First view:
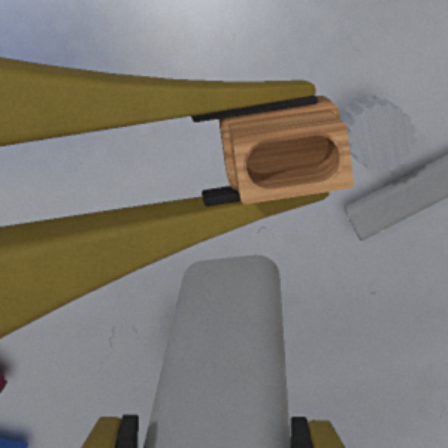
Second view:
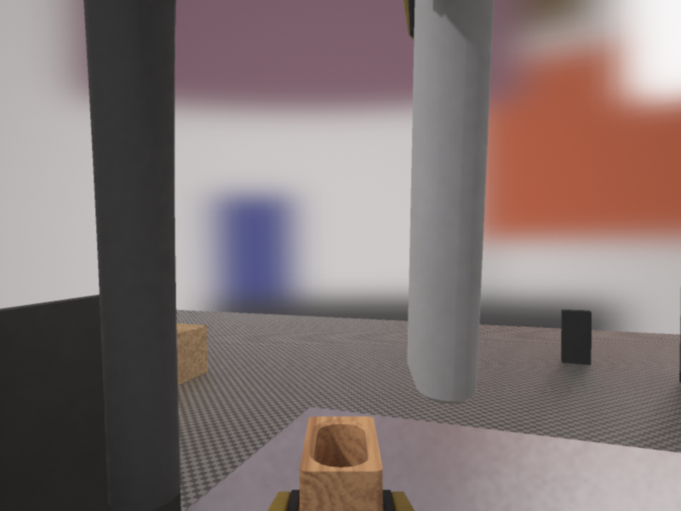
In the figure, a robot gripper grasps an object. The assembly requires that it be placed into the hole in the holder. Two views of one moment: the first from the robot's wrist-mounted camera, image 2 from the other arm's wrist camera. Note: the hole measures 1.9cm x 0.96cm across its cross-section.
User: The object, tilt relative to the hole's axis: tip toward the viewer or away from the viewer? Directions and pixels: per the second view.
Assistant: away
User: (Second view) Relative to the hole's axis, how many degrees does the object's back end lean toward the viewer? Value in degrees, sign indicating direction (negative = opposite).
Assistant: 6
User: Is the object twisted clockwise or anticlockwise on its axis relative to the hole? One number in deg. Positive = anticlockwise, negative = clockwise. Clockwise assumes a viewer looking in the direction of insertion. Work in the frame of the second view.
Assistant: 0
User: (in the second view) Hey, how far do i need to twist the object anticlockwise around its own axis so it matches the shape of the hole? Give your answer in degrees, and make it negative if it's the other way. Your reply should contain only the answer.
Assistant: 0
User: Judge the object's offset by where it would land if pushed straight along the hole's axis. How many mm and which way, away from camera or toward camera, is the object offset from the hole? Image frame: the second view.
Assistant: 14 mm toward the camera.
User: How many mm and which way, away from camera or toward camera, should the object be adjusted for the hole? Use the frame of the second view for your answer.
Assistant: 14 mm away from the camera.
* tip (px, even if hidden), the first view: [231, 278]
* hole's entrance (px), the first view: [293, 163]
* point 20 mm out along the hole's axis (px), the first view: [310, 191]
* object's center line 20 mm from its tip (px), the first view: [226, 330]
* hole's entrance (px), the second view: [341, 440]
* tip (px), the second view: [438, 378]
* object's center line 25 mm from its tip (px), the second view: [444, 211]
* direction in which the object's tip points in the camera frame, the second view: [0.00, 0.99, 0.15]
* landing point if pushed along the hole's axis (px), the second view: [437, 485]
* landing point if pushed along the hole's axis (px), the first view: [225, 246]
